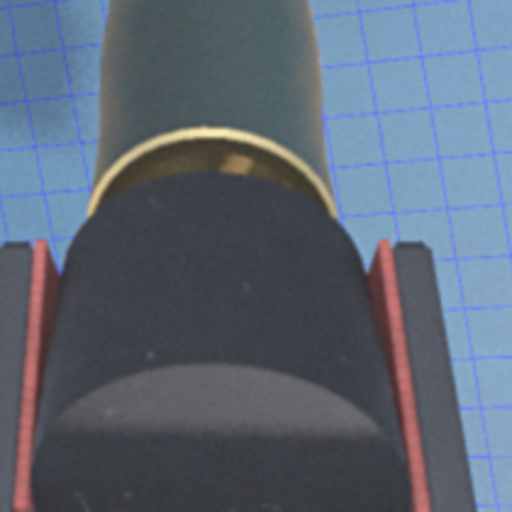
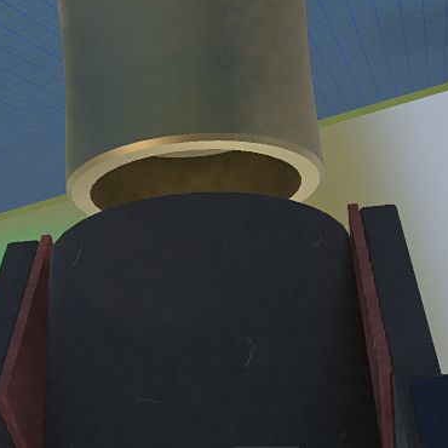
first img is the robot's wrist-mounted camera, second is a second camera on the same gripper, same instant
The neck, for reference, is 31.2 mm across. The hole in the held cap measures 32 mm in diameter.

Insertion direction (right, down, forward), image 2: [-0.06, -0.90, 0.43]

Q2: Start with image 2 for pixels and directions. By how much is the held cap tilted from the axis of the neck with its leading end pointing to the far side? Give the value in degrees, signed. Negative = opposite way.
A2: +5

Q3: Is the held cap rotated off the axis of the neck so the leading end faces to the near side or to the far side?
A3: Far side
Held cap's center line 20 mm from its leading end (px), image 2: (210, 435)

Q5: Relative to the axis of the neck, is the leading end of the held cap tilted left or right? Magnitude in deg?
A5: Right, 1 deg
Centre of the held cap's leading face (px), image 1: (212, 290)
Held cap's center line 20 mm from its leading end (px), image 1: (216, 458)
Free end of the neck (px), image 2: (195, 191)
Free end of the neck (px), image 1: (211, 242)
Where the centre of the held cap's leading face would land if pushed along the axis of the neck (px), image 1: (212, 242)
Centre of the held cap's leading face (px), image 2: (200, 255)

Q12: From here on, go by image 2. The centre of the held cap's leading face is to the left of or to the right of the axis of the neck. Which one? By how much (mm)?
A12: 0.0 mm
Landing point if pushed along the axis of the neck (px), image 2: (195, 191)
